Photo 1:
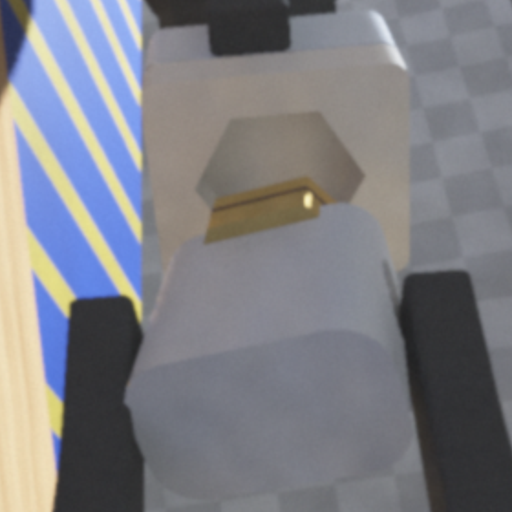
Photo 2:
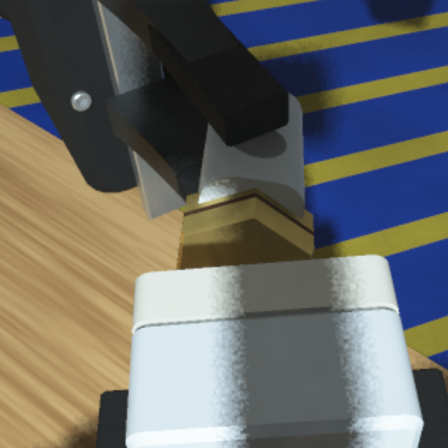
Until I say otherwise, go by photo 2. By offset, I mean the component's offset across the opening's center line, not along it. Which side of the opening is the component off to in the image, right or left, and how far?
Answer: Left, 3 mm
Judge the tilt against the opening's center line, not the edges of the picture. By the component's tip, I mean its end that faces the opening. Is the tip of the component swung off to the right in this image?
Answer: No.
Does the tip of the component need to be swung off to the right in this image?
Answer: Yes.
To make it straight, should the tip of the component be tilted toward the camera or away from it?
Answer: The tip should be tilted 6° away from the camera.
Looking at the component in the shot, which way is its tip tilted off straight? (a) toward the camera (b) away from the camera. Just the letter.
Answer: a
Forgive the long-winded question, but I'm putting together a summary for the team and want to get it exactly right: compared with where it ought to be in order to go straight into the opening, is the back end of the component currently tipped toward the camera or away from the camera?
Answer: Away
